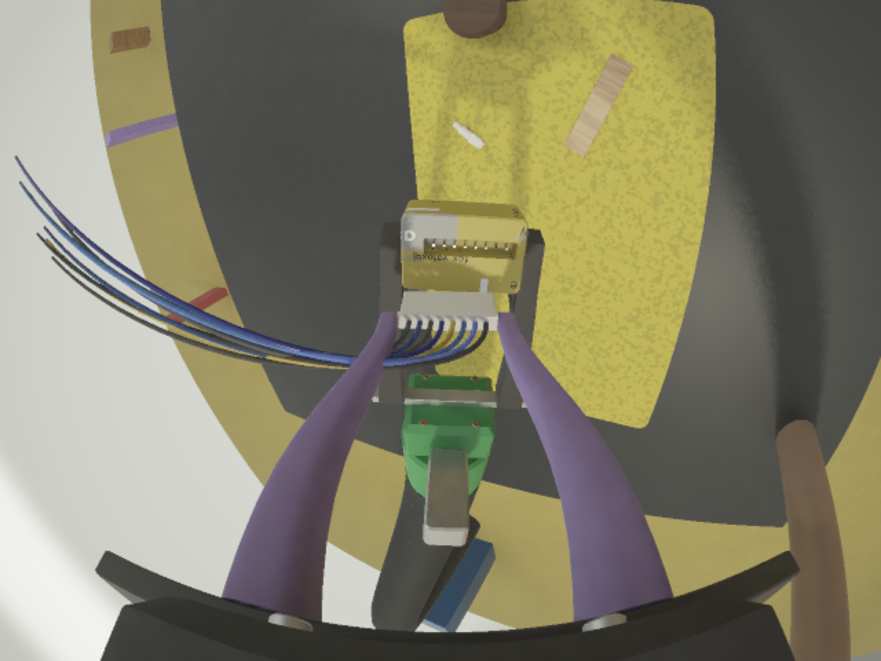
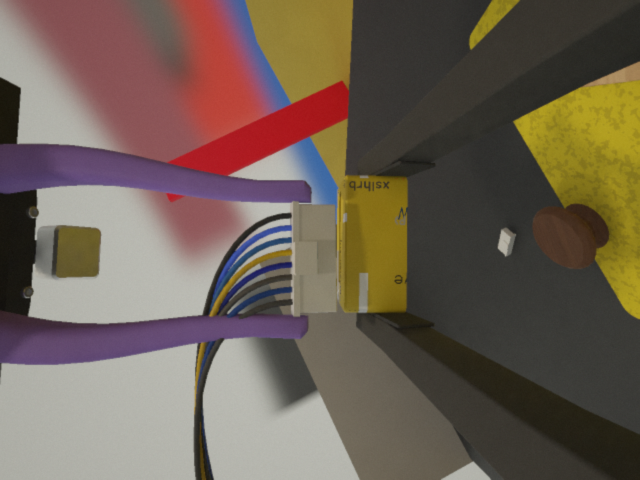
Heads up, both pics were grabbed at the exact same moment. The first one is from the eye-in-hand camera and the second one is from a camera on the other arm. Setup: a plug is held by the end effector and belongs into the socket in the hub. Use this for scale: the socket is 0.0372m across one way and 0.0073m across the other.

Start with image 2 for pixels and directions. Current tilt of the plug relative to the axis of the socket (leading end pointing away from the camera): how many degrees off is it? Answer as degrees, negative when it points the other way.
10
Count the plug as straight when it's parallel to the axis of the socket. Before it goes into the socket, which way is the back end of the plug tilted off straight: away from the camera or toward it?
The back end is tilted 10° toward the camera.
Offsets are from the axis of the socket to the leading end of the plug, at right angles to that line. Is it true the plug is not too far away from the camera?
Yes
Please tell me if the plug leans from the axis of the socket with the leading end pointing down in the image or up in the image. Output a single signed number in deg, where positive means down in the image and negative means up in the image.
-1
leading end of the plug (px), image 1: x=448, y=297
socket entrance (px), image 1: x=470, y=248
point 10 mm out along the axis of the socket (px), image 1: x=471, y=258
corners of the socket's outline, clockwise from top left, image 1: x=423, y=237, x=518, y=243, x=515, y=259, x=423, y=255
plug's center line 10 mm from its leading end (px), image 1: x=448, y=314
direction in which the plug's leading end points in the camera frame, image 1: [0.04, -0.68, 0.73]
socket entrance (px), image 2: x=339, y=237
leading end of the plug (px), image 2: x=334, y=257
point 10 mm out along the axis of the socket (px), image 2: x=315, y=236
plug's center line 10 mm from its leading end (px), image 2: x=305, y=258
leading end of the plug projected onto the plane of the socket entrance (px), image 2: x=345, y=257
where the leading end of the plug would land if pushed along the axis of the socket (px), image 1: x=449, y=293
